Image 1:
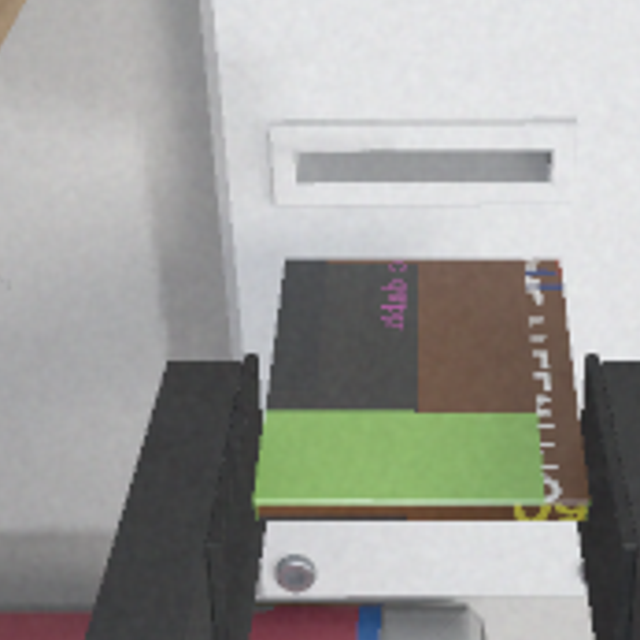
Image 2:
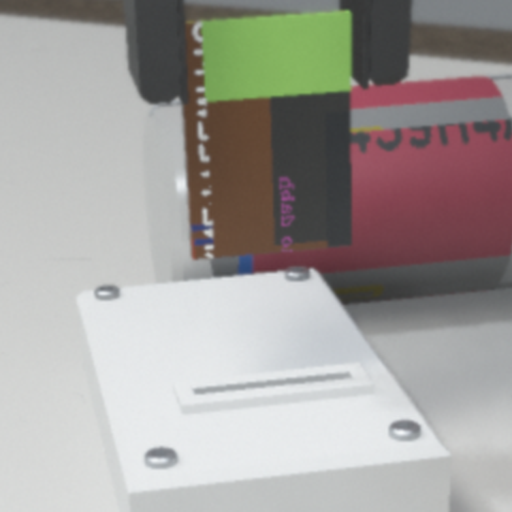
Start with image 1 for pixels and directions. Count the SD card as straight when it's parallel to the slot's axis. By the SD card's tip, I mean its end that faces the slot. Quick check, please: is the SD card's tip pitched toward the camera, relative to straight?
Yes
